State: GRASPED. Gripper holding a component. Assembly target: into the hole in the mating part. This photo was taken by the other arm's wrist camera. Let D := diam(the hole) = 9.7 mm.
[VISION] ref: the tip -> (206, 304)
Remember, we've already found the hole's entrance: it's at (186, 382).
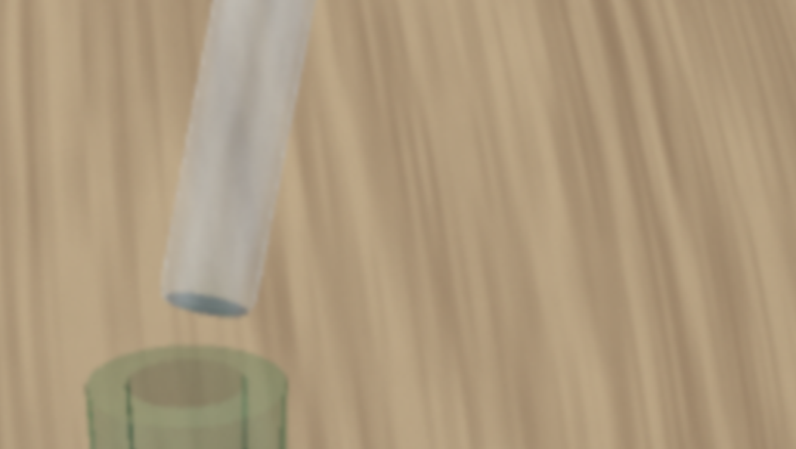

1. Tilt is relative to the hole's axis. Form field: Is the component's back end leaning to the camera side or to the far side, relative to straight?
The back end leans 6° to the far side.
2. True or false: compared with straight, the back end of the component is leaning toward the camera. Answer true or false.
false
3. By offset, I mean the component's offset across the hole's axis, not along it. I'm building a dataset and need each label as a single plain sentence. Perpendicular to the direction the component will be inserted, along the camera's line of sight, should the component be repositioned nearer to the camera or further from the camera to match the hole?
It should be repositioned nearer to the camera.
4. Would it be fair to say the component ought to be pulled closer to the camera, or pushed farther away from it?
pulled
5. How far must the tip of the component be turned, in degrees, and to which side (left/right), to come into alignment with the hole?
11 degrees, right
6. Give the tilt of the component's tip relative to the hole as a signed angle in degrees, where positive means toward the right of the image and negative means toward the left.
-11°
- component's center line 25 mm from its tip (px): (261, 16)
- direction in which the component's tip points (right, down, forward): [-0.19, 0.97, 0.17]
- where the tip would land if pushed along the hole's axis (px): (207, 346)
